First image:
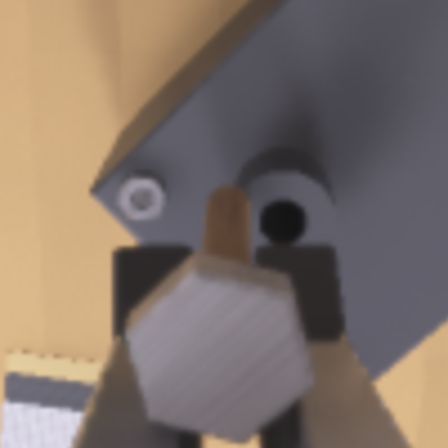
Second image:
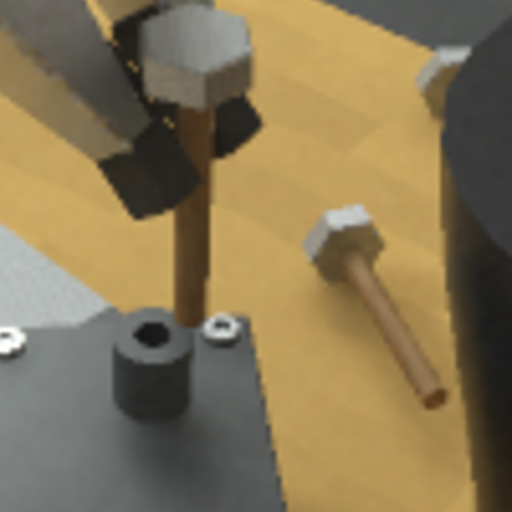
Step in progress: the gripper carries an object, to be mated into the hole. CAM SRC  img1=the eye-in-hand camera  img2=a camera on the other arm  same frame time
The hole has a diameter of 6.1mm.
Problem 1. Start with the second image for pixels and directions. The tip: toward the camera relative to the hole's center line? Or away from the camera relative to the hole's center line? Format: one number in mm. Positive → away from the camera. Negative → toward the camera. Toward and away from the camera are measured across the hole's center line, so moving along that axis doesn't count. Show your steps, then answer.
The second image: tip at (190, 316), hole at (153, 334)
The first image: tip at (228, 206), hole at (283, 222)
Let g be the gap along the axis, d the offset away from the second image's camera, and s the offset to the right in the second image
s ≈ 5.9 mm
In the second image it looks 3.1 mm out along the axis: 0.74 g + 0.67 d - 0.01 s = 3.1
In the first image it looks -6.7 mm across the axis (right is positive): -0.82 d - 0.57 s = -6.7
Solving: g = 0.6 mm, d = 4.1 mm
Answer: 4.1
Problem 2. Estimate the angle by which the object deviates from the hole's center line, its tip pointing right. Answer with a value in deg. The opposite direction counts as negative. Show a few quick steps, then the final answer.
Tip at (190, 316)
50 mm back along its center line: (196, 40)
If it were straight, that would be at (199, 37)
The difference has a component of 3.0 px left
At about 7.26 px/mm, that's 3.0 / 7.26 = 0.4 mm
Its rear end leans asin(0.4 / 50) = 0° that way
Answer: 0
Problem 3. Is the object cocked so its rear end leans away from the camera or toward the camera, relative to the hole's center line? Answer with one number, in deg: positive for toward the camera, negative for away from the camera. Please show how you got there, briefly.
If it were straight, the object would be seen about 49° from end-on
It's seen about 48° from end-on
Its rear end leans 49 - 48 = 1° toward the camera, so its tip points away from the camera
Answer: 1
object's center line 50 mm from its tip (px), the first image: (219, 358)
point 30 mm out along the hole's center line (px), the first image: (286, 303)
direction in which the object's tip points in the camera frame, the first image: [0.09, -0.31, 0.94]
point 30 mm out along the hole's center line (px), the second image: (155, 178)
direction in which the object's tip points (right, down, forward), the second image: [-0.02, 0.58, 0.82]
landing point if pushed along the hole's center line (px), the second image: (190, 318)
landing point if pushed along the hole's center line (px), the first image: (228, 205)
